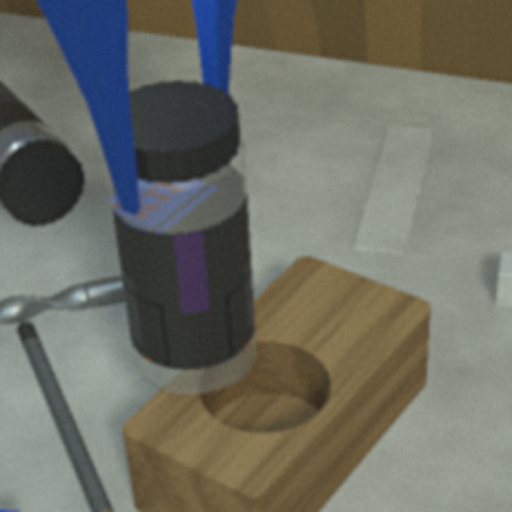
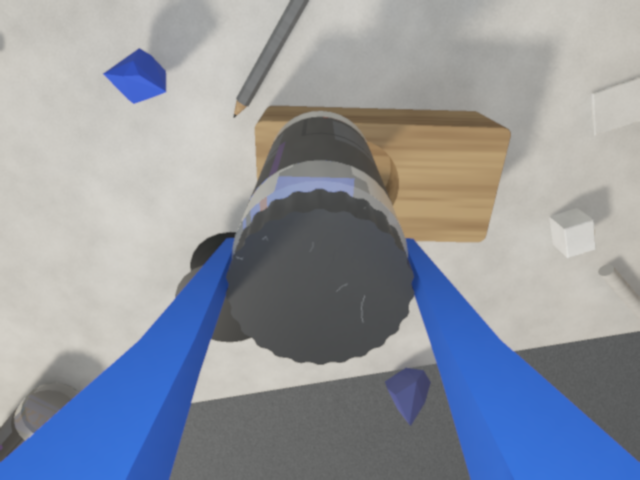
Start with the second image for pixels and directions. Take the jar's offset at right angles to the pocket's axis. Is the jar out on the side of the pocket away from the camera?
No

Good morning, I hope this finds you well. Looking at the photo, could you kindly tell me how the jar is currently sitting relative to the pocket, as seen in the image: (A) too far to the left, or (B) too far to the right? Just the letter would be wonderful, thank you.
A

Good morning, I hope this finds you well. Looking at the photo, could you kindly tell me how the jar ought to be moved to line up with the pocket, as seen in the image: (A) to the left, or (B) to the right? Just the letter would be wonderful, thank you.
B
